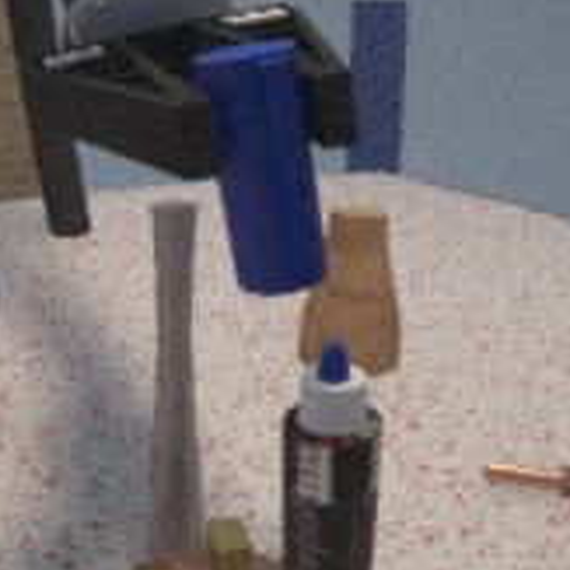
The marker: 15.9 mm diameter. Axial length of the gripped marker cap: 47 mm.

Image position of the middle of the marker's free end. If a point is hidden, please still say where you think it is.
x=334, y=346

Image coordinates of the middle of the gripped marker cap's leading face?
x=282, y=276

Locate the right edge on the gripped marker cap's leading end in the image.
x=329, y=270

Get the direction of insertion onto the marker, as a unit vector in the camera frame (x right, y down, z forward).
[0.05, 0.89, 0.44]

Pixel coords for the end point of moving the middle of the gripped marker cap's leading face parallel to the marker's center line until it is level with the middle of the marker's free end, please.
x=283, y=350

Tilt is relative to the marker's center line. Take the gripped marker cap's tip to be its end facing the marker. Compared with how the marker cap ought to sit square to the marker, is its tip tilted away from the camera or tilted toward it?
Away from the camera

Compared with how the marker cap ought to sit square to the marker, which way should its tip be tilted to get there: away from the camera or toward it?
Toward it

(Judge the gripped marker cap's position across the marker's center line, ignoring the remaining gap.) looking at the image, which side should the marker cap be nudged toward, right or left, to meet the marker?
right

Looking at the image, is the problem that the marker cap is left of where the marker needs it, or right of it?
It's left of it.
